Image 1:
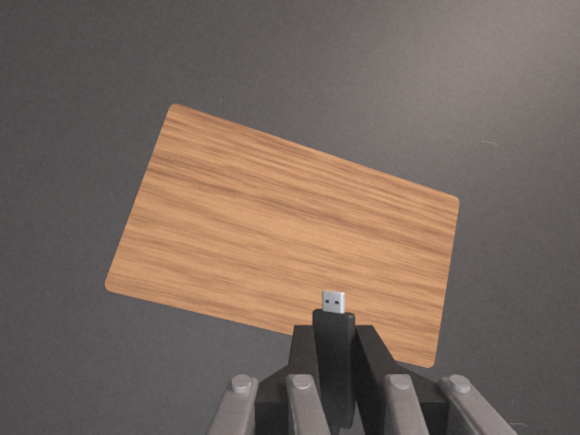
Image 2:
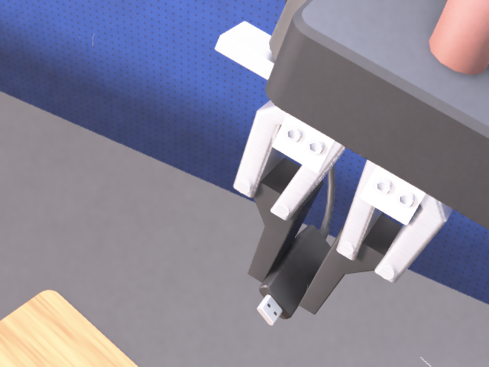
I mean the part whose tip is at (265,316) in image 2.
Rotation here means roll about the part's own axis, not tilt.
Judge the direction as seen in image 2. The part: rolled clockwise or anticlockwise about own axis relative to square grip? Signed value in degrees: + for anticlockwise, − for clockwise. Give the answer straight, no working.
-30
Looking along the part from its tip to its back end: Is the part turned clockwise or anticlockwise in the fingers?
Clockwise
